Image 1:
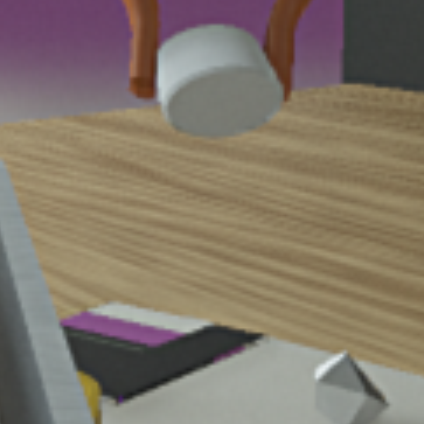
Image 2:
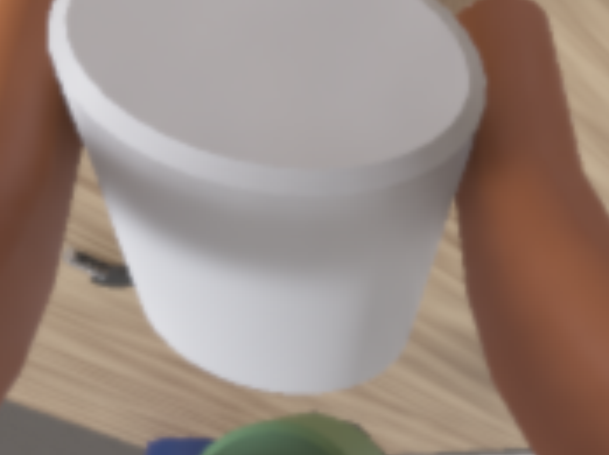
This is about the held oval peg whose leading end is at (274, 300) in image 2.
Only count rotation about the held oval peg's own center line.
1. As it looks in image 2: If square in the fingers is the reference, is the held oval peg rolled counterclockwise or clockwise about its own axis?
clockwise

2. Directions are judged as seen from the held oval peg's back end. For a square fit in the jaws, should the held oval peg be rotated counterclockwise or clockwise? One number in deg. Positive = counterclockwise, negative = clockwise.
12

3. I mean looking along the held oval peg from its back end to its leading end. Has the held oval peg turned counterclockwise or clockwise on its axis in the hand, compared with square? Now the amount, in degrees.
clockwise, 12°
